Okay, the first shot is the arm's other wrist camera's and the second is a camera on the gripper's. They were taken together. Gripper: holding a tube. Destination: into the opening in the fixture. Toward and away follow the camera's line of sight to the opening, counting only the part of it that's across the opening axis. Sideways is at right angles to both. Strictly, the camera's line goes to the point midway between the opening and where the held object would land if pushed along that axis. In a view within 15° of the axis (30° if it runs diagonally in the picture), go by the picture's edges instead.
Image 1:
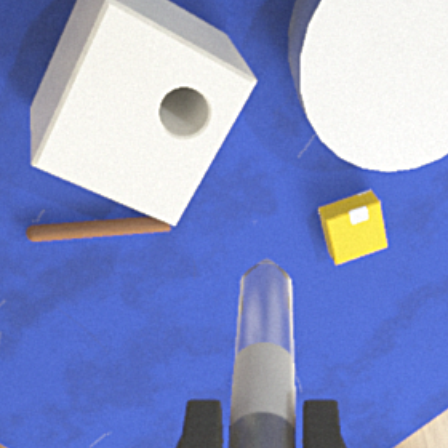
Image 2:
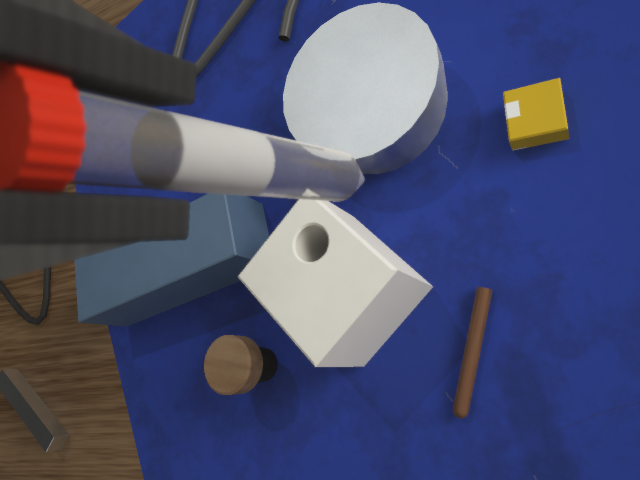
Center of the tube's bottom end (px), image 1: (266, 264)
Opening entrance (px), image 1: (184, 112)
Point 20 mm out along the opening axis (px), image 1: (197, 143)
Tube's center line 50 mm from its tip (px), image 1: (263, 381)
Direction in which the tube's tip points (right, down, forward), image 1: [0.00, -0.59, 0.81]
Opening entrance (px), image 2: (310, 243)
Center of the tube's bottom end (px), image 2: (359, 179)
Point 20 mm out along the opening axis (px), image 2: (279, 229)
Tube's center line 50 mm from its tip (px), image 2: (231, 160)
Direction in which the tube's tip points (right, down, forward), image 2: [0.54, -0.03, 0.84]
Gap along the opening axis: 30.7 mm
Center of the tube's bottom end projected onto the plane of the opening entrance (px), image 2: (397, 209)
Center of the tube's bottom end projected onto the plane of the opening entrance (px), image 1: (241, 209)

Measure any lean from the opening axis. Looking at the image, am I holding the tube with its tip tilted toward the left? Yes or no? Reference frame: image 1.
No

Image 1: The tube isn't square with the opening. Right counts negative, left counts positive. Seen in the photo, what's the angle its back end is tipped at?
12°

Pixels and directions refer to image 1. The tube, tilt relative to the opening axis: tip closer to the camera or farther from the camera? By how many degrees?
Farther, 8 degrees

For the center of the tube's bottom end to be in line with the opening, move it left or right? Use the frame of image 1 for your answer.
Left

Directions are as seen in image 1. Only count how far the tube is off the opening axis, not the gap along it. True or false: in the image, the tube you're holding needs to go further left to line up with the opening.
True

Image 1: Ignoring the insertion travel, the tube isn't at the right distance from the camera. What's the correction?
Bring it closer to the camera.

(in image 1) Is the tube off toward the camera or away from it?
away

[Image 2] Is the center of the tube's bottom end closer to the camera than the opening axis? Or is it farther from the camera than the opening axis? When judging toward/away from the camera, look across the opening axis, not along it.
Closer

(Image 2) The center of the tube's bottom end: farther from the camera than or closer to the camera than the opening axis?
Closer
